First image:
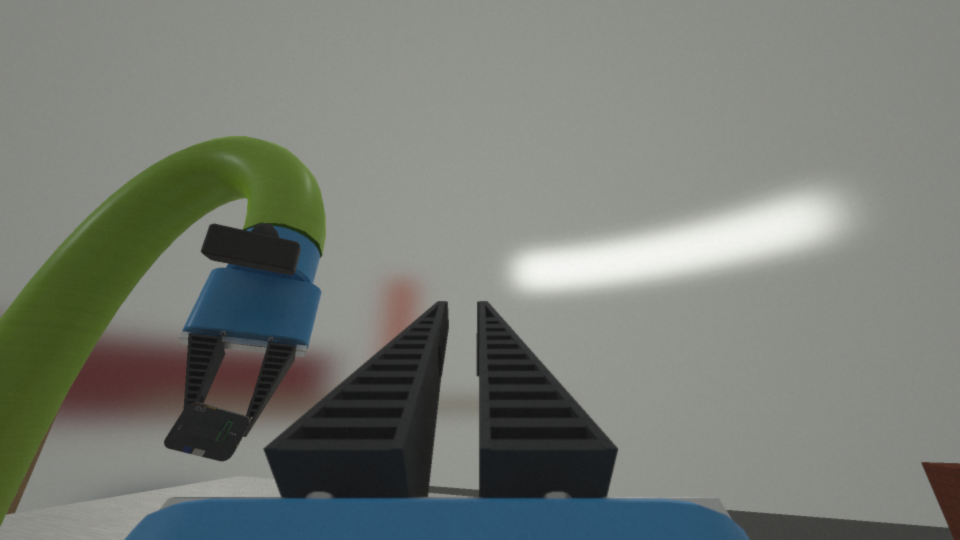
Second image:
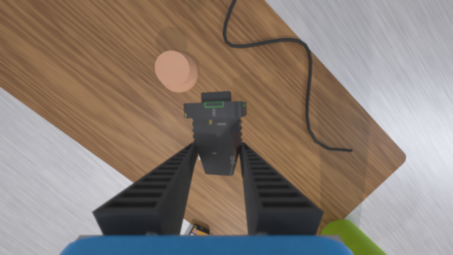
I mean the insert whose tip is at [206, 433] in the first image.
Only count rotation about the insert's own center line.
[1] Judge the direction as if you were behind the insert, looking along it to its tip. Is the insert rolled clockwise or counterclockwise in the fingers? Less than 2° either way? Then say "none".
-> Counterclockwise

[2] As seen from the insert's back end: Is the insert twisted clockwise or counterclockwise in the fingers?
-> Counterclockwise
